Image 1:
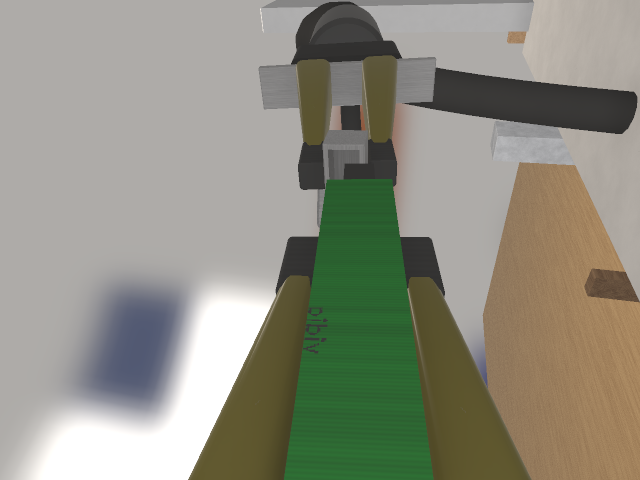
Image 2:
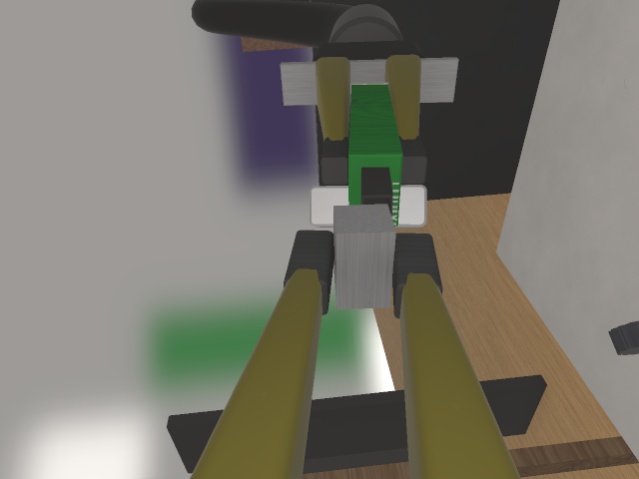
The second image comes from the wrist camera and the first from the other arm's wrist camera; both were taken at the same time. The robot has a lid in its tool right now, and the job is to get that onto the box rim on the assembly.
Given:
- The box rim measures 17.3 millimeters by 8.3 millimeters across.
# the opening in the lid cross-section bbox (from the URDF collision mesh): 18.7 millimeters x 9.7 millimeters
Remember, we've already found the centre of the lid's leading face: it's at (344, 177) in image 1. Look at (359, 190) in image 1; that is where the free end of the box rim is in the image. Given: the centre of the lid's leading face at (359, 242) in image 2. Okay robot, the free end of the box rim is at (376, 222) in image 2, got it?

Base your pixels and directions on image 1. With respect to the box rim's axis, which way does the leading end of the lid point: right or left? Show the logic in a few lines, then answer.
Leading end at (344, 177)
10 mm back along its center line: (347, 164)
If it were straight, that would be at (345, 164)
The difference has a component of 2.8 px right
At about 2.98 px/mm, that's 2.8 / 2.98 = 0.9 mm
Its tail end leans asin(0.9 / 10) = 5° that way, so its leading end points left
Answer: Left
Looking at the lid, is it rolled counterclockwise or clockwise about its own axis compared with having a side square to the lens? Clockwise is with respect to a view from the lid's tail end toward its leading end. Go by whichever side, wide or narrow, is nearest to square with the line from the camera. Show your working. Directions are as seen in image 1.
Across its leading end, its midline runs from (324, 177) to (364, 178)
Square to the camera, that would run from (324, 172) to (363, 183)
So it's rolled about 16° clockwise
Answer: Clockwise
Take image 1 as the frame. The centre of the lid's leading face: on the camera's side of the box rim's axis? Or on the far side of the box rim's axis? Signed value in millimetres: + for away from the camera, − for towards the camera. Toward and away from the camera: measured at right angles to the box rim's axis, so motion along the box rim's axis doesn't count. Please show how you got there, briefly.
Leading end at (344, 177), box rim at (359, 190)
Gap along the axis ≈ 11.3 mm
Pushed straight on, it lands at (343, 194)
Its miss has a component of 4.2 px away from the camera
Scale that way ≈ 3.03 px/mm
Offset = 4.2 / 3.03 = 1.4 mm
Answer: +1.4
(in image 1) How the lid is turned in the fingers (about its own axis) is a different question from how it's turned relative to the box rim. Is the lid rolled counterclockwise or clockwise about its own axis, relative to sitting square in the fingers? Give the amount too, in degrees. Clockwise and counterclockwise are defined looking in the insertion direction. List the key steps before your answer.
Across its leading end, its midline runs from (324, 177) to (364, 178)
Square in the fingers, that would run from (324, 177) to (364, 178)
So it's rolled about 0°
Answer: 0 degrees
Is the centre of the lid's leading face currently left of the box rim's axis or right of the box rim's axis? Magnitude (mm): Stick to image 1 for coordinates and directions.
Left, 4.7 mm
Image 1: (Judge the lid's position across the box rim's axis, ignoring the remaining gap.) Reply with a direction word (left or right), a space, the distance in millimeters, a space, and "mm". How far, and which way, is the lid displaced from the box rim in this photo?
left 4.7 mm
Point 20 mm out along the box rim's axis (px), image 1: (359, 162)
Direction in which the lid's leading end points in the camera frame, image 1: [-0.17, 0.56, -0.81]
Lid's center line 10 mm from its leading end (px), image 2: (363, 266)
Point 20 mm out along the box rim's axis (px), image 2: (379, 267)
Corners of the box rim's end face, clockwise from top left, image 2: (361, 194), (393, 194), (390, 248), (360, 248)
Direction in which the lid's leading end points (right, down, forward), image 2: [-0.02, -0.56, 0.83]
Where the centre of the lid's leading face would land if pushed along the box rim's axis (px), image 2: (359, 218)
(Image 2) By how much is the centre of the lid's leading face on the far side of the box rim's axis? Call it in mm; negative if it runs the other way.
-1.4
